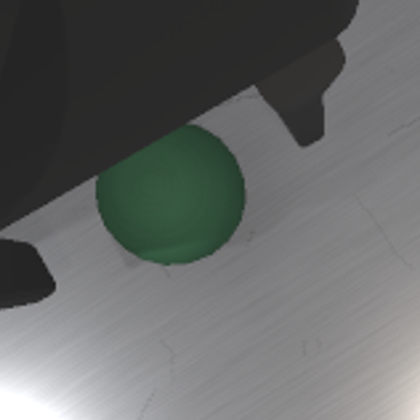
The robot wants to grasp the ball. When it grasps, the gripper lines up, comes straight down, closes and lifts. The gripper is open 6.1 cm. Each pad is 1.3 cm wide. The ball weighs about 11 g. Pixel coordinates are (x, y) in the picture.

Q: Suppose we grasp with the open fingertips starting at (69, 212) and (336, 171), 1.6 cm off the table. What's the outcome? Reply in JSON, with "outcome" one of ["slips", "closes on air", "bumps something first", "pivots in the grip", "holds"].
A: {"outcome": "holds"}
